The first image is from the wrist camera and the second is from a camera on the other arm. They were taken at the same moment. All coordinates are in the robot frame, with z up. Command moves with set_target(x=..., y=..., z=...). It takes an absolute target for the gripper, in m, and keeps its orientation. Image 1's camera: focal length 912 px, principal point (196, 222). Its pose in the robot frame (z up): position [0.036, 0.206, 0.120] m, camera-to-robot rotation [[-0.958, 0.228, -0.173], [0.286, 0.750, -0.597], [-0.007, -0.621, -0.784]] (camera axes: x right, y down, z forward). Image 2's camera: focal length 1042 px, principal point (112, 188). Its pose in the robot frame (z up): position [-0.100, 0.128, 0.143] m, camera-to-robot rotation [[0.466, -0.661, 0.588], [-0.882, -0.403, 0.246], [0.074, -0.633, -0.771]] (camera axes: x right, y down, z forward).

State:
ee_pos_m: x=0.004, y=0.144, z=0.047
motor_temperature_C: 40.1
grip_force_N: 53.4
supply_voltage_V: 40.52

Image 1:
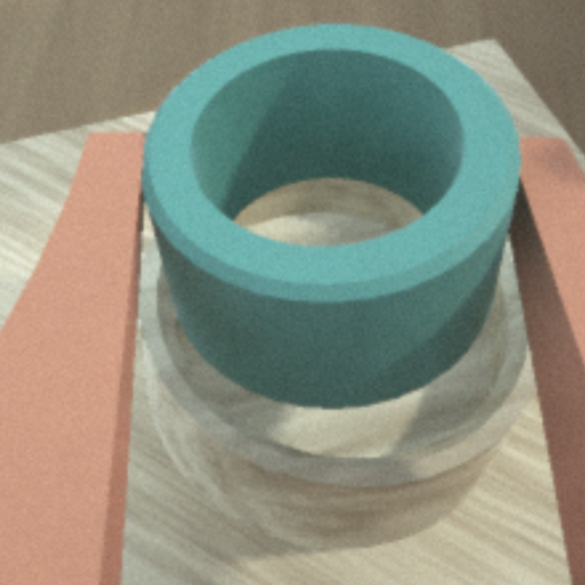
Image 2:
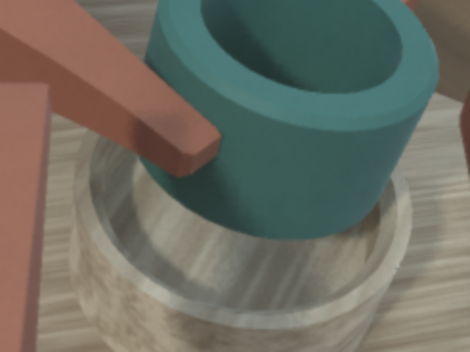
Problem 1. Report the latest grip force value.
53.4 N

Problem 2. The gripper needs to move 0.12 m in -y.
set_target(x=0.004, y=0.024, z=0.047)

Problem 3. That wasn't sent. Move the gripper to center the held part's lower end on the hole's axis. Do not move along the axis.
set_target(x=0.001, y=0.144, z=0.047)
